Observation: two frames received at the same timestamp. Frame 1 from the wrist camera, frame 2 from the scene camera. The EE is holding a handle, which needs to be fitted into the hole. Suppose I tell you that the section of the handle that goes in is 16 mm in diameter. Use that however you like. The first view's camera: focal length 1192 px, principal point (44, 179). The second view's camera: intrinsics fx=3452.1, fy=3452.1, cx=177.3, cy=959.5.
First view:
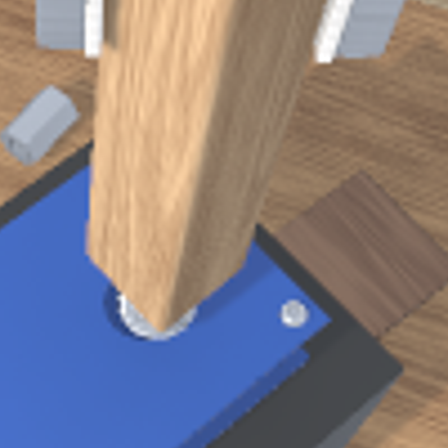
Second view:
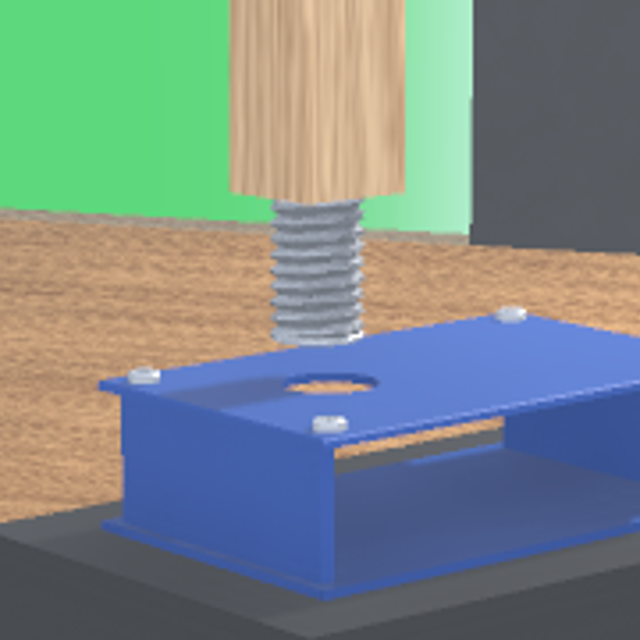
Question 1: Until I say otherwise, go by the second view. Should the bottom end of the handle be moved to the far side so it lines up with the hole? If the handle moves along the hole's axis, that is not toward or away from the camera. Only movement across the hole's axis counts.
no
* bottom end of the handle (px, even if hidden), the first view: (156, 303)
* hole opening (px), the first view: (143, 302)
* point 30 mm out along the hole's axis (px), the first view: (152, 242)
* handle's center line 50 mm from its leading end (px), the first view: (176, 195)
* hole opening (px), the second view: (330, 382)
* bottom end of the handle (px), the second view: (317, 338)
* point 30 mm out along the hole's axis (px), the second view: (330, 198)
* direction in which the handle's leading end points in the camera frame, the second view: [0.01, 0.94, 0.34]
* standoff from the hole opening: 7 mm
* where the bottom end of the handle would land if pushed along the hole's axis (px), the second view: (317, 379)
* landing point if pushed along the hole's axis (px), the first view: (154, 315)
